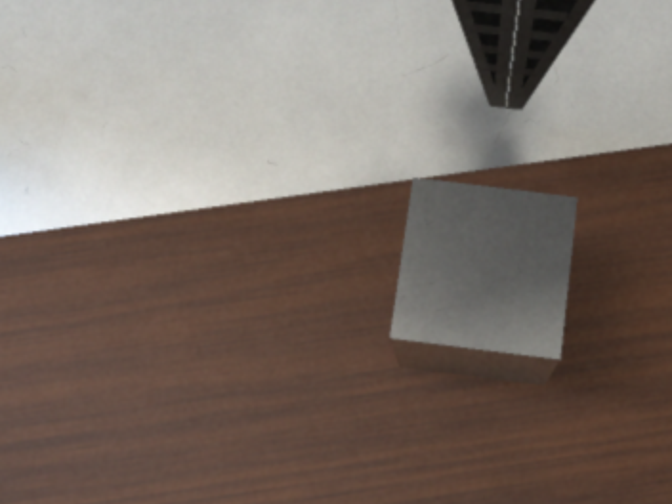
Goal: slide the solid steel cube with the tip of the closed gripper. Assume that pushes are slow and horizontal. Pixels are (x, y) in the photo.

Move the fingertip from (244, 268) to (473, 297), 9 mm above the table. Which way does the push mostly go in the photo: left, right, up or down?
right

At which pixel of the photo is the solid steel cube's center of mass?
(482, 287)

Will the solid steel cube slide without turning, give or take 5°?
Yes
